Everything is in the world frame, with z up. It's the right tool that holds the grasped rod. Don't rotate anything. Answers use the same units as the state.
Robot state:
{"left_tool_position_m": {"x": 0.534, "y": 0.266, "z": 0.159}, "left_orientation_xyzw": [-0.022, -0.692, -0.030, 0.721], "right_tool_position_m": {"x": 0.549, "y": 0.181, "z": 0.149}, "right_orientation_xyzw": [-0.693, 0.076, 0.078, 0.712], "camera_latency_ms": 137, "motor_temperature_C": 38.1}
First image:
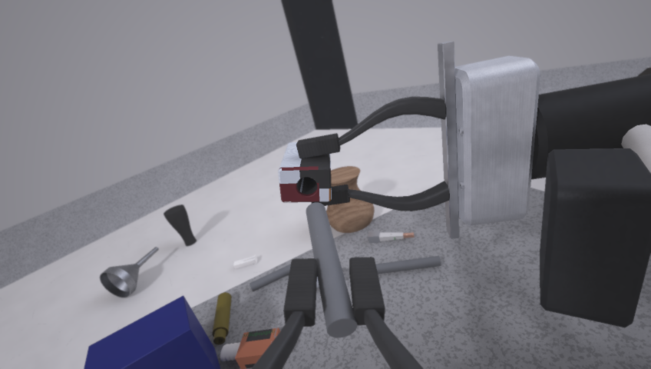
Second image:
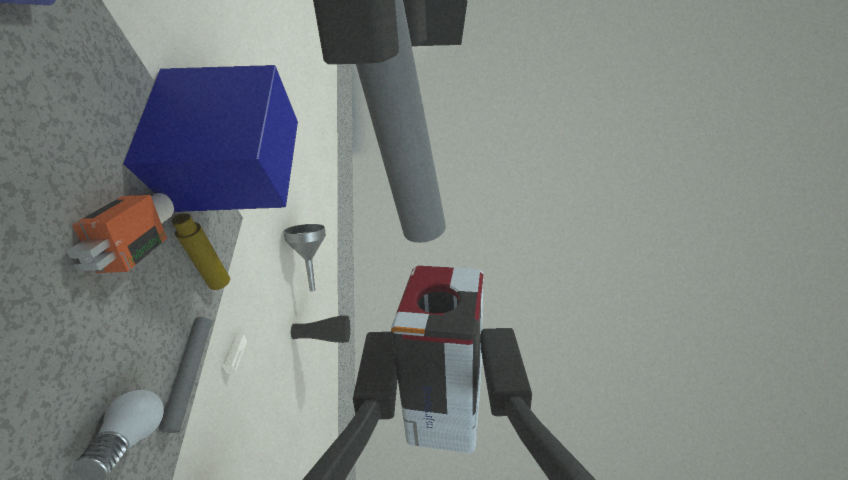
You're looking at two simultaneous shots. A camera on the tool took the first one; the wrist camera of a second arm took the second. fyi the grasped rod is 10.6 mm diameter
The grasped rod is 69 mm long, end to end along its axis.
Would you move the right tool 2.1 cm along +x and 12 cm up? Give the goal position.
{"x": 0.570, "y": 0.181, "z": 0.269}
